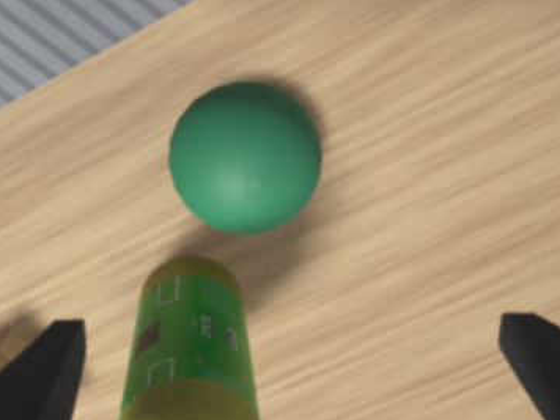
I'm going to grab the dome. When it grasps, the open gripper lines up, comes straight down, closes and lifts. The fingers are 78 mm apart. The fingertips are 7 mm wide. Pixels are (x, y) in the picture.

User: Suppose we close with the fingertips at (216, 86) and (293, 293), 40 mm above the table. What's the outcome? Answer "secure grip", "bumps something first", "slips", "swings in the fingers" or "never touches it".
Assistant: never touches it
